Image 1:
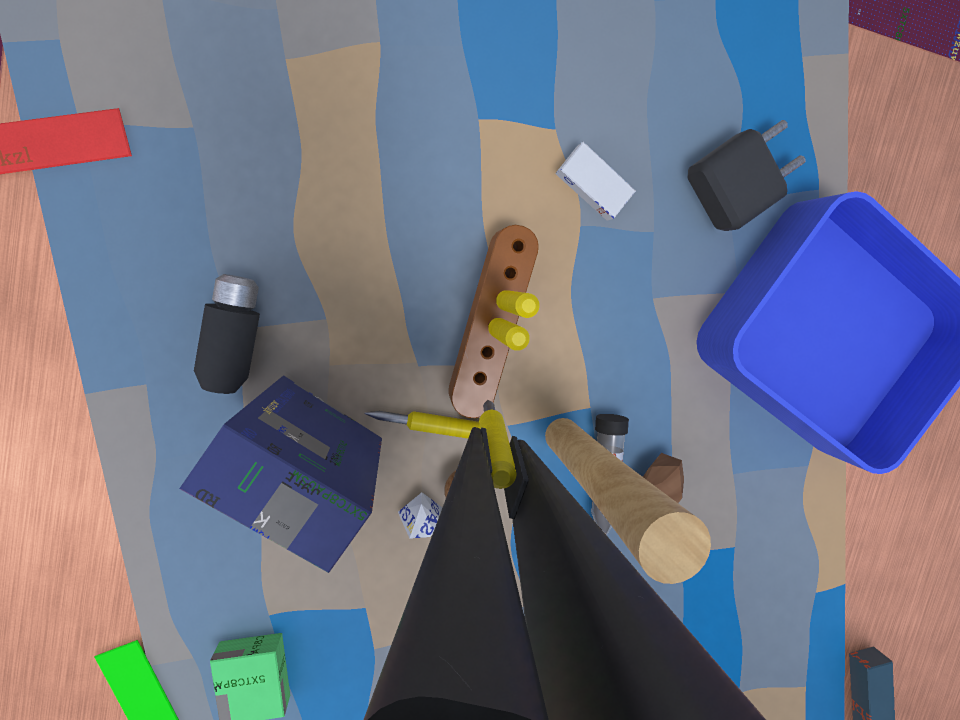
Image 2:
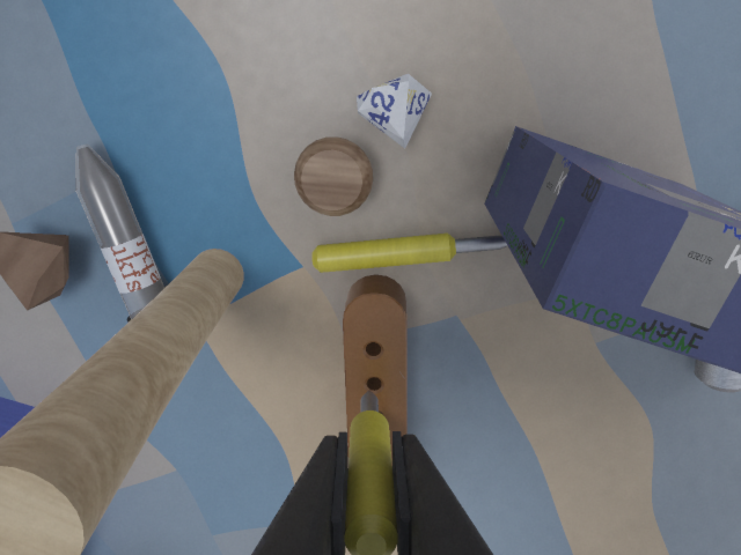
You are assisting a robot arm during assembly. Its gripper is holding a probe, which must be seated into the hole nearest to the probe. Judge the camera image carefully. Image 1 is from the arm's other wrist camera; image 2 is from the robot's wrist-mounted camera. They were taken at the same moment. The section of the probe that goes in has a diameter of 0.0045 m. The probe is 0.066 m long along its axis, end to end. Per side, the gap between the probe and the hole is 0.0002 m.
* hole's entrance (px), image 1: (480, 378)
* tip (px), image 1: (487, 400)
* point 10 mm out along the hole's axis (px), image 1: (483, 382)
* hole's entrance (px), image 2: (373, 350)
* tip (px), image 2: (369, 391)
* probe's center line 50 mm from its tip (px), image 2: (370, 493)
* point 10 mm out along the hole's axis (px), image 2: (371, 365)
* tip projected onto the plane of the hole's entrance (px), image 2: (373, 340)
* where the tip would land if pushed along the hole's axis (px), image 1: (477, 385)

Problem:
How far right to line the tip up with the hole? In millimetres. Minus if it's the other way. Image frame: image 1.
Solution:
1.2

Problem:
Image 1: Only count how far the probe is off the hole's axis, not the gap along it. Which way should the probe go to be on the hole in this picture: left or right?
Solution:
right

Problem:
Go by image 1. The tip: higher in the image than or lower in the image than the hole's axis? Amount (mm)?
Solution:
lower, 3.2 mm

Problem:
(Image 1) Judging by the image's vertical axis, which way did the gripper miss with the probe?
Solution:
Down

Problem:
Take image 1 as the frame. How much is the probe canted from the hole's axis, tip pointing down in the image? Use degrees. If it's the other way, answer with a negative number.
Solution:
-7

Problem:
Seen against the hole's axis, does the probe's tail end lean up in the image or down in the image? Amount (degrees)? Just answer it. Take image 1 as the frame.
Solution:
down, 7°
